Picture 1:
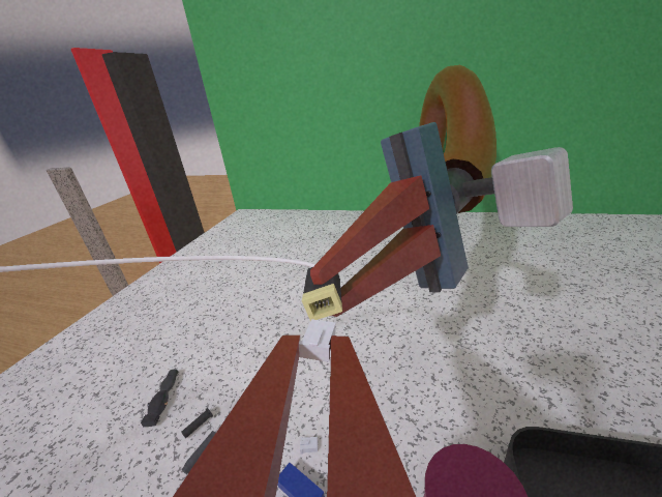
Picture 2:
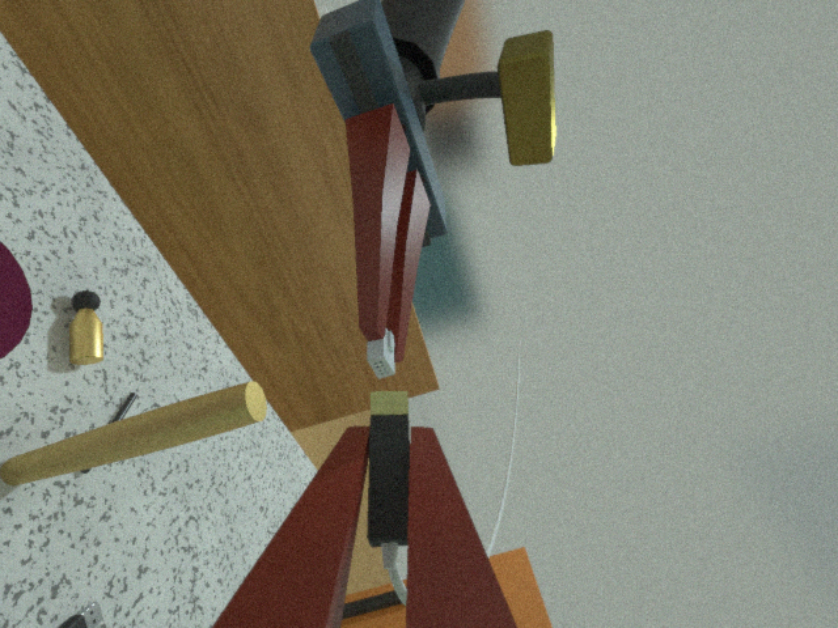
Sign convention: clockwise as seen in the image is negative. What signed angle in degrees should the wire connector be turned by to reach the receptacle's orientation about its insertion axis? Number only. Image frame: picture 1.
21.1
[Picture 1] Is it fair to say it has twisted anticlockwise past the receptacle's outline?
No
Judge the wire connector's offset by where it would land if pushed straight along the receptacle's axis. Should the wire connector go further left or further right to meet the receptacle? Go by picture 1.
left
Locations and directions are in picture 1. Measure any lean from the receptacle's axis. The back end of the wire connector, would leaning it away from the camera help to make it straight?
No
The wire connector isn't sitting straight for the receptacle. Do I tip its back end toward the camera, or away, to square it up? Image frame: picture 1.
Toward
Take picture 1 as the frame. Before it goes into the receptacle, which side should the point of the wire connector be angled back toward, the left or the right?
It should be angled back toward the left.
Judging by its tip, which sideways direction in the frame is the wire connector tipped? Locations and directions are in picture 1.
Right
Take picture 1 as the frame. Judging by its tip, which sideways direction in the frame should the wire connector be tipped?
Left
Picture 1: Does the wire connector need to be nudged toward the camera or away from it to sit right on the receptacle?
Toward it
